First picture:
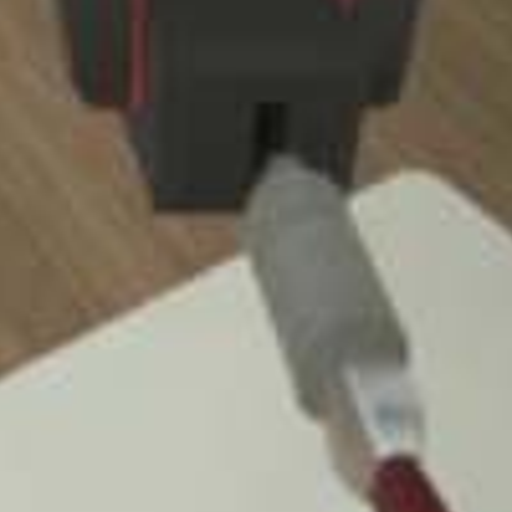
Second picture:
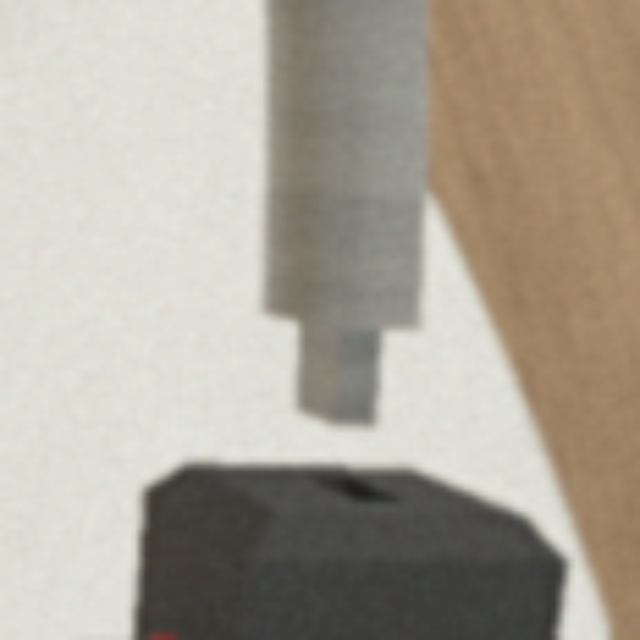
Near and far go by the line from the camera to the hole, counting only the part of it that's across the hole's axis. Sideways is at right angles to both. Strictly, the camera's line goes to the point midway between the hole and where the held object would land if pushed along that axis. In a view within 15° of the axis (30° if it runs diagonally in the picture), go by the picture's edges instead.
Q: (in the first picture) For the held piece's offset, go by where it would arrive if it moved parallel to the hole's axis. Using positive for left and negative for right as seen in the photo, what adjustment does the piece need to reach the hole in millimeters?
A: -2 mm
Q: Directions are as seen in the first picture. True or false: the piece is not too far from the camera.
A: False
